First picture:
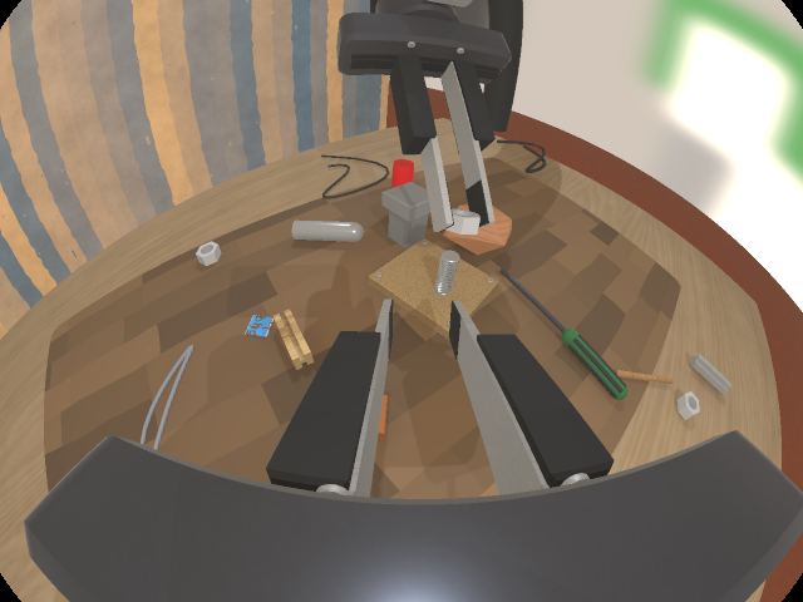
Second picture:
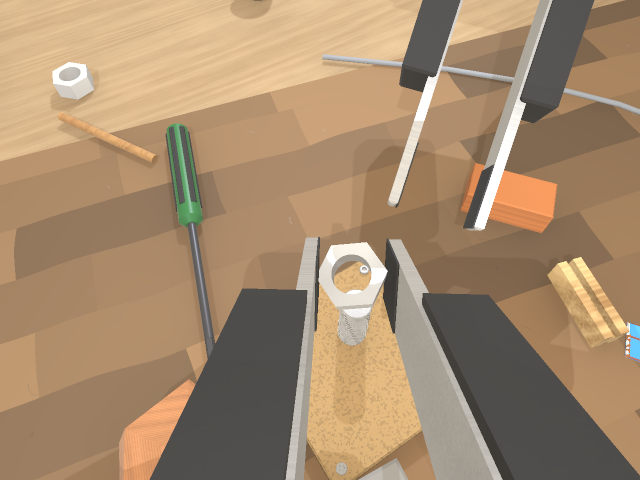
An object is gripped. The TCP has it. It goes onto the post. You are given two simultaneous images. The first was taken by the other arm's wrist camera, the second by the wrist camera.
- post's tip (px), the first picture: (450, 255)
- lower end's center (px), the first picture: (460, 229)
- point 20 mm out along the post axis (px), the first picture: (456, 229)
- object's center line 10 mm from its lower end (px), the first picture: (463, 213)
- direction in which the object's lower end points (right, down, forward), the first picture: [-0.09, 0.86, 0.50]
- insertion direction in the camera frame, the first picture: [-0.07, 0.66, 0.75]
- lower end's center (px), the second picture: (352, 279)
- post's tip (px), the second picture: (356, 303)
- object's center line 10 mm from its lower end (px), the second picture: (351, 274)
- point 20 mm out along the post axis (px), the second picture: (360, 278)
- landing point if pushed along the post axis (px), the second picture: (349, 303)
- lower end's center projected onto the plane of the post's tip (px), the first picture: (454, 255)

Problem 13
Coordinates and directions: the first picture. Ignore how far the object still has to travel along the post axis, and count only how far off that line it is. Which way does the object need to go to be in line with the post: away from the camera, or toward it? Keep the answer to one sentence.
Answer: It needs to go toward the camera.

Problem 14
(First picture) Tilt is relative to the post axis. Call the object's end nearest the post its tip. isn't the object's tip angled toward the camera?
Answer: yes

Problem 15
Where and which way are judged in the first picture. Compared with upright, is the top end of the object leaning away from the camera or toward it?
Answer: away

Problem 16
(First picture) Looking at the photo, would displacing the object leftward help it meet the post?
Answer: Yes

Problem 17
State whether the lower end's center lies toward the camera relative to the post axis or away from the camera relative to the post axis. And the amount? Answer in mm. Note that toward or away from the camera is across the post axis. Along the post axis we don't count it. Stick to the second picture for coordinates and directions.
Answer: 0 mm
